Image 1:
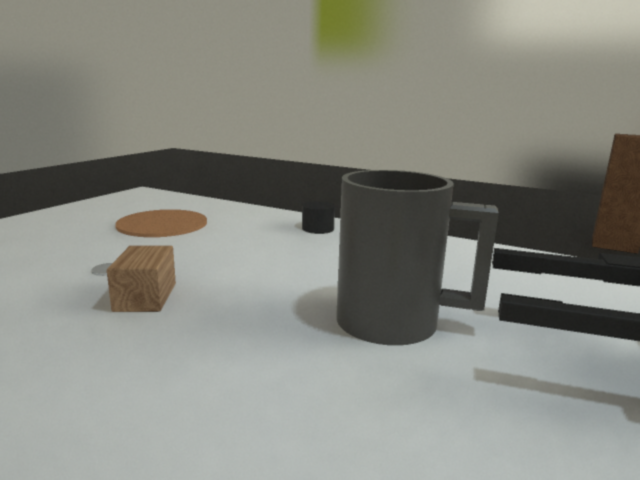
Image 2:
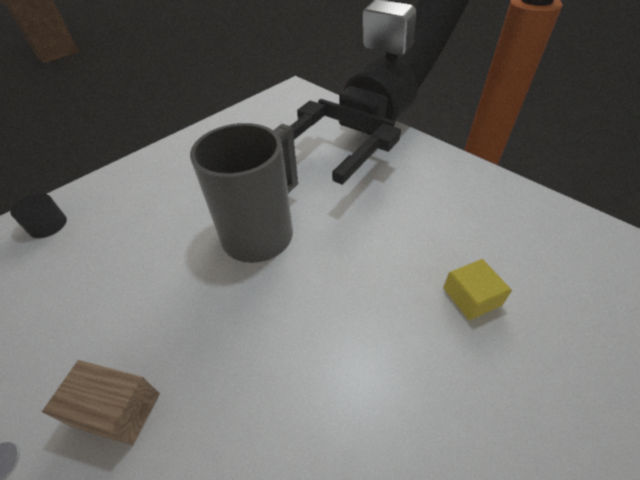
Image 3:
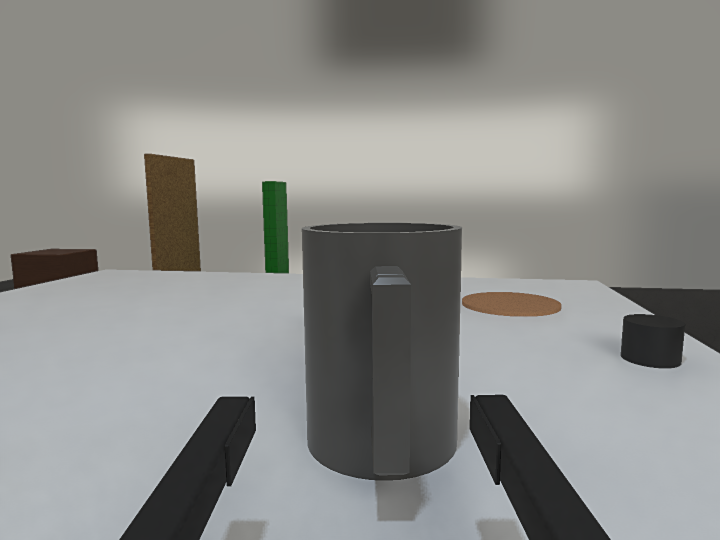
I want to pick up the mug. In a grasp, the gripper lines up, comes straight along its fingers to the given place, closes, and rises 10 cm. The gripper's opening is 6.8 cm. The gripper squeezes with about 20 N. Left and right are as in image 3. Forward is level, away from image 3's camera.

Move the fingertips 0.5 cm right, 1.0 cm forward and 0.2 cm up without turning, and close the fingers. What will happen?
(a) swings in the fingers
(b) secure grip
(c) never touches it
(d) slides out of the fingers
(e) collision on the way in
b
